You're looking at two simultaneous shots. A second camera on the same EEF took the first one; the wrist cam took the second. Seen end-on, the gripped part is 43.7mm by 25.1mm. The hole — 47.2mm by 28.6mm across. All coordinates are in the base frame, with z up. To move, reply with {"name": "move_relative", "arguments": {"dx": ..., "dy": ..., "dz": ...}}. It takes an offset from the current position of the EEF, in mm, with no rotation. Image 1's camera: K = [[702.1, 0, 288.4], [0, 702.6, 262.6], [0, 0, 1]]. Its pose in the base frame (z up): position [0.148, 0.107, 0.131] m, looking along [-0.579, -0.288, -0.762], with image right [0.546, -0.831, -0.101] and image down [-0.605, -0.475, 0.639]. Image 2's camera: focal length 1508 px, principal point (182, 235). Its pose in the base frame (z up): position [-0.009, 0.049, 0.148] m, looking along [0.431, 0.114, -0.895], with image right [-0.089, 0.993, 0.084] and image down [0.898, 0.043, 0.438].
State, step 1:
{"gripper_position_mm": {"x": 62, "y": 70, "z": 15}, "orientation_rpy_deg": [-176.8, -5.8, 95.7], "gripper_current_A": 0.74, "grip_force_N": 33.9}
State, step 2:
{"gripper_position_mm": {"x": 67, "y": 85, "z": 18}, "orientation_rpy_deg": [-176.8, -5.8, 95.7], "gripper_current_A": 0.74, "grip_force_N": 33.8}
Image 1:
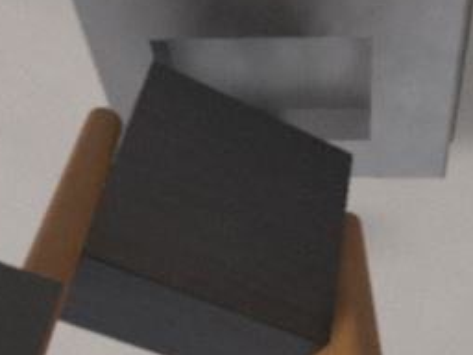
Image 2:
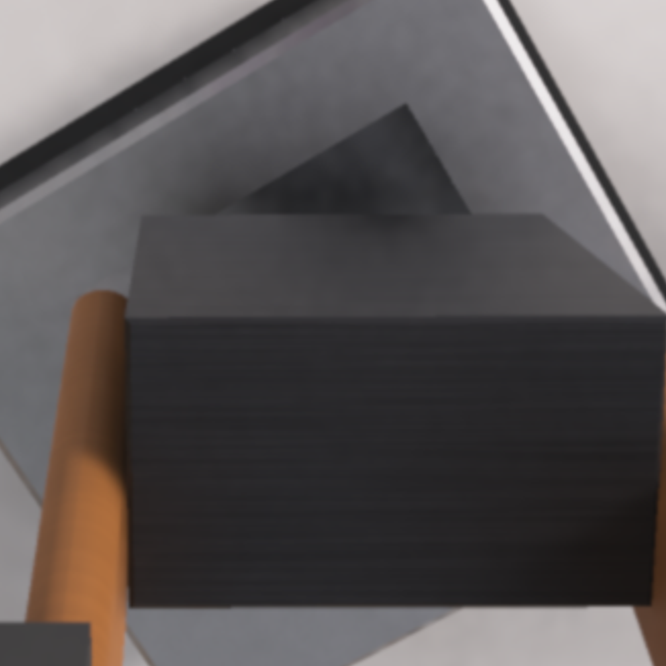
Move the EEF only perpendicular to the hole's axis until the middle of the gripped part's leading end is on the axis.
{"name": "move_relative", "arguments": {"dx": 3, "dy": -4, "dz": 0}}

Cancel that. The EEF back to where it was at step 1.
{"name": "move_relative", "arguments": {"dx": -5, "dy": -15, "dz": -3}}
